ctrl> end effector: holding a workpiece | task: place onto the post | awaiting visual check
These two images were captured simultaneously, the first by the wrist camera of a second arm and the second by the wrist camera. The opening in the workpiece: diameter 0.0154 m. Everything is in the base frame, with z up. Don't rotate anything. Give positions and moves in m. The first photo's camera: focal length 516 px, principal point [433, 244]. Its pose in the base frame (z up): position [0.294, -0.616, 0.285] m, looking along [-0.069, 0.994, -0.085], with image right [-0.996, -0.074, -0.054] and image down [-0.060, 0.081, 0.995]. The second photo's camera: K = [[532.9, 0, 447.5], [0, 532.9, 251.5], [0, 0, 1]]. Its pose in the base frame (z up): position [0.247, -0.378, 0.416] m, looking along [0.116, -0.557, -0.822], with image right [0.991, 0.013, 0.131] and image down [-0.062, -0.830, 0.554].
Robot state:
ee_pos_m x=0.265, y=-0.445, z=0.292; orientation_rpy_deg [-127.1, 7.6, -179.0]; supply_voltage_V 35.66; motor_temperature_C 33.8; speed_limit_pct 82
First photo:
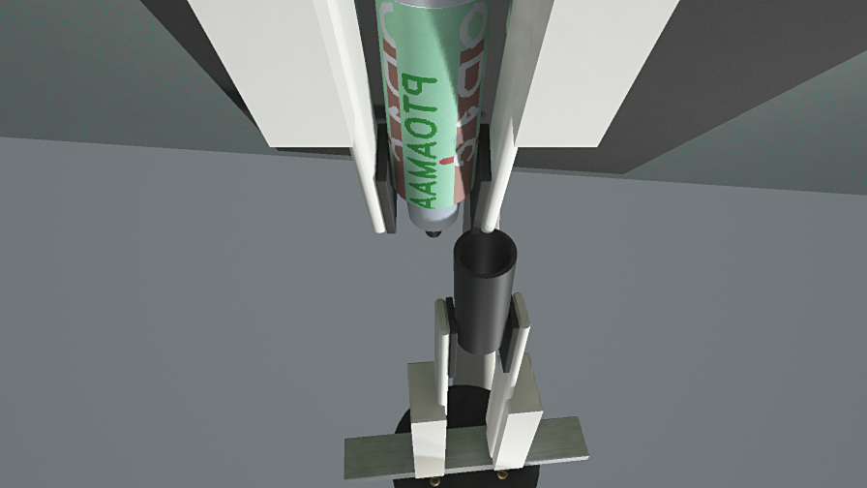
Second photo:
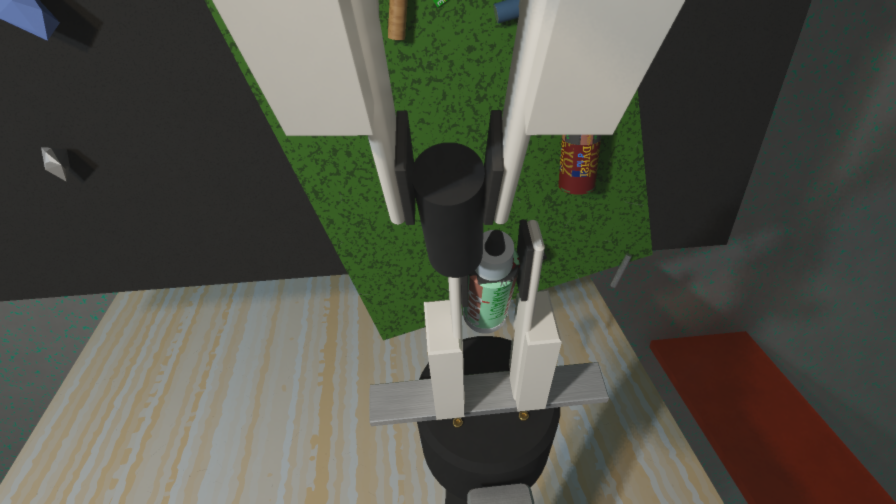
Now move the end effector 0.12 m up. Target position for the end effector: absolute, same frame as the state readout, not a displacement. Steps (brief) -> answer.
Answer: Now at x=0.265, y=-0.445, z=0.292
Move by x=0.000, y=0.000, z=0.120
x: 0.265 + 0.000 = 0.265
y: -0.445 + 0.000 = -0.445
z: 0.292 + 0.120 = 0.412
Answer: x=0.265, y=-0.445, z=0.412
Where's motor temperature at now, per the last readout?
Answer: 33.8 C
